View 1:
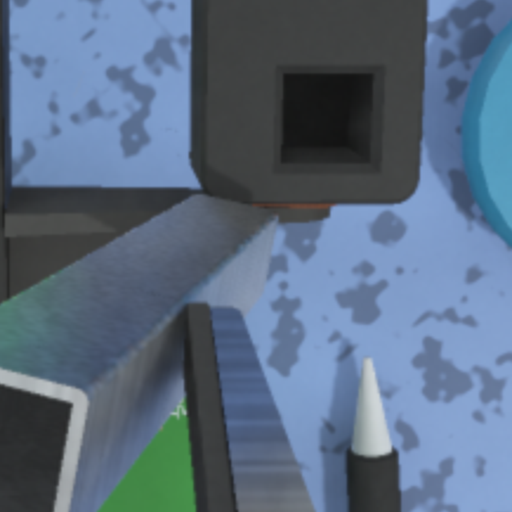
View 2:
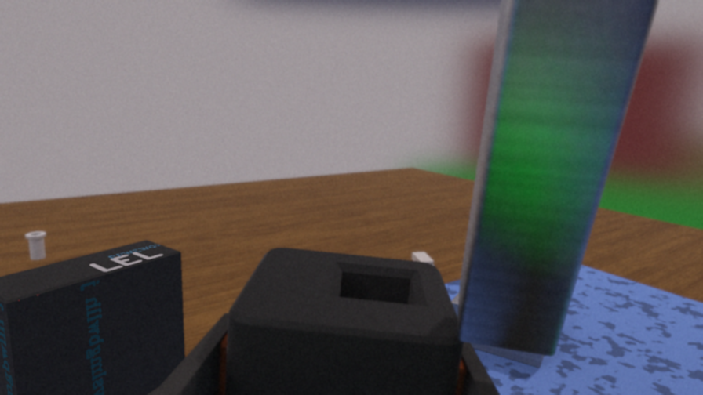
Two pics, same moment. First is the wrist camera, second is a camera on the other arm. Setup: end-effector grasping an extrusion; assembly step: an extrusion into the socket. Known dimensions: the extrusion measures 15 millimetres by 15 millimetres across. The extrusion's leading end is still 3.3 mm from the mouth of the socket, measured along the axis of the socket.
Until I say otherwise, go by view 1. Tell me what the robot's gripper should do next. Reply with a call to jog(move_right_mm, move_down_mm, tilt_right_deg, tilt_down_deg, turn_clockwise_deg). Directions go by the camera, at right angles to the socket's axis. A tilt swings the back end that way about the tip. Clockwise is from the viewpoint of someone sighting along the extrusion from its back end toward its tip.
jog(17.1, -20.7, 16, 4, -10)

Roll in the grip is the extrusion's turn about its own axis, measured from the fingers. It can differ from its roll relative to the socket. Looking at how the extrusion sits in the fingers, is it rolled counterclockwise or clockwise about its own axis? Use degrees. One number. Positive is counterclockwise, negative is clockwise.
-10.5
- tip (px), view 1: x=227, y=245
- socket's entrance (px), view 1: x=328, y=120
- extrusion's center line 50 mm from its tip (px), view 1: x=162, y=302
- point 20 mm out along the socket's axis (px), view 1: x=354, y=137
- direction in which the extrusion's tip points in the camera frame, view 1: [0.26, -0.11, 0.96]
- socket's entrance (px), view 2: x=377, y=282
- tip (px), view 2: x=503, y=316
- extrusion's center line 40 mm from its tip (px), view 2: x=552, y=82
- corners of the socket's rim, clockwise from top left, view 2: x=342, y=265, x=411, y=272, x=418, y=301, x=338, y=293
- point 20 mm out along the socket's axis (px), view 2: x=388, y=187
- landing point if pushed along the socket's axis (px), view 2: x=500, y=333
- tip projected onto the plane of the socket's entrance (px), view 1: x=225, y=240

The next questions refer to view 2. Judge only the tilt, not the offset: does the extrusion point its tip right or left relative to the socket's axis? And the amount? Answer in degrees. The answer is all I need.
right, 1.2°
